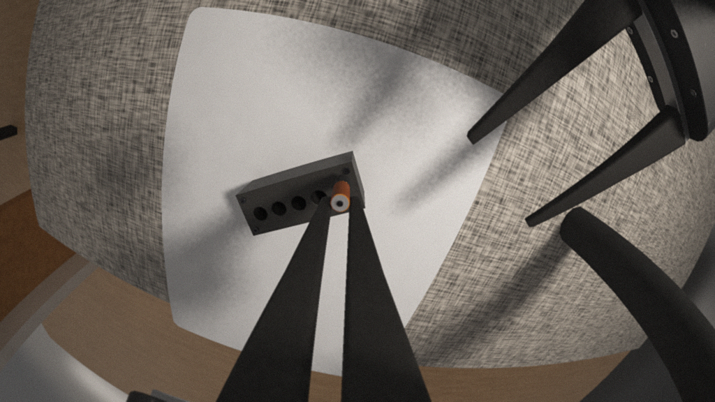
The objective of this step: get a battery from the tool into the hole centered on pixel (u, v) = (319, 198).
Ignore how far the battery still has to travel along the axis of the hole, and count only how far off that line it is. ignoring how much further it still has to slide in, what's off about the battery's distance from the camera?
it's too close
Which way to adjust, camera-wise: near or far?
Far.
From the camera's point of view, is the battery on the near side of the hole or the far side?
The near side.
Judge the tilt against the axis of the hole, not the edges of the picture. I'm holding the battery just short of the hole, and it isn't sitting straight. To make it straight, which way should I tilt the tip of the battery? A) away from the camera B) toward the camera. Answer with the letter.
B
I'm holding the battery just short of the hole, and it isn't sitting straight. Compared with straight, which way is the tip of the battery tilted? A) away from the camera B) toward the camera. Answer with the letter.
A
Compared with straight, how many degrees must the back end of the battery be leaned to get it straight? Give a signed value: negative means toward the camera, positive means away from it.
+2.3°
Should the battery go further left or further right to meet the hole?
left
